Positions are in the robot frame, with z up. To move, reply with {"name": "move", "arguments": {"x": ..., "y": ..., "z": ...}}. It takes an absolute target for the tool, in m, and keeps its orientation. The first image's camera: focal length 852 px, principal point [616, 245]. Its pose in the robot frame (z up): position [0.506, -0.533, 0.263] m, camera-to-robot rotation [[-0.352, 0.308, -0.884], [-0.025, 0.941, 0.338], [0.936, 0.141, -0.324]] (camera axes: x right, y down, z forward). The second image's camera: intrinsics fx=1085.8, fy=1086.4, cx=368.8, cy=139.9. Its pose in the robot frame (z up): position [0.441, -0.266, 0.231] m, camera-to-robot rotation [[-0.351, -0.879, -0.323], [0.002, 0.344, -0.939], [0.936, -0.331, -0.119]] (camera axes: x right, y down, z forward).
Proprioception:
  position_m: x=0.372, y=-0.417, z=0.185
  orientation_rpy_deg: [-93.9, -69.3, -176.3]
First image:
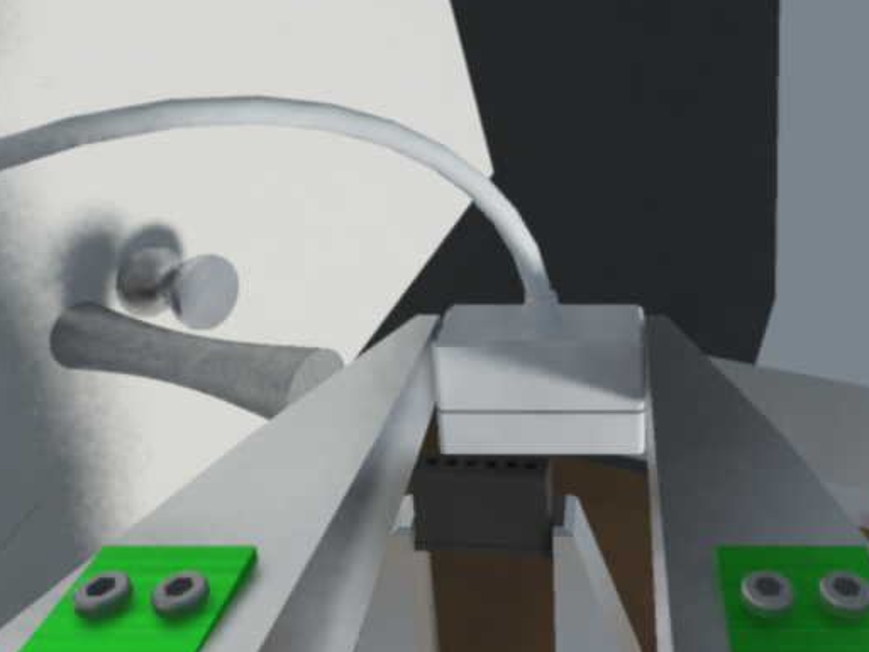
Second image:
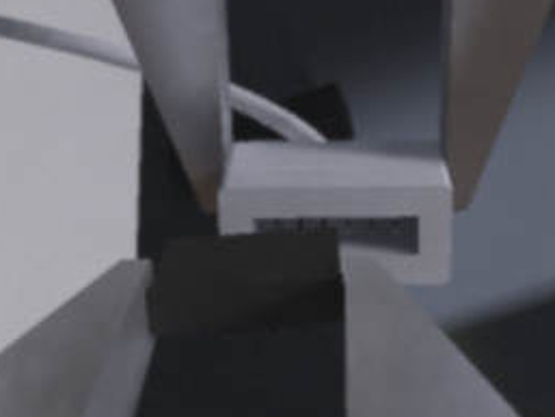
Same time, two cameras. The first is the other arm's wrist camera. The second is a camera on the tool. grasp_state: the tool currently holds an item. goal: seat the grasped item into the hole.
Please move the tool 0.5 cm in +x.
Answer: {"name": "move", "arguments": {"x": 0.377, "y": -0.417, "z": 0.185}}

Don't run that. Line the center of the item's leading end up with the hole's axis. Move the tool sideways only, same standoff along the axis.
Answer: {"name": "move", "arguments": {"x": 0.366, "y": -0.417, "z": 0.197}}
